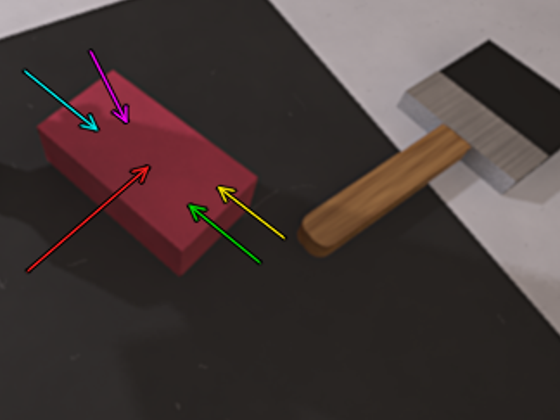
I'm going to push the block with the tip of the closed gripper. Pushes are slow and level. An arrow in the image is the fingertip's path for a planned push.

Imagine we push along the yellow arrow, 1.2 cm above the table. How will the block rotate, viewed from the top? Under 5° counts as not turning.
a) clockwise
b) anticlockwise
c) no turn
b
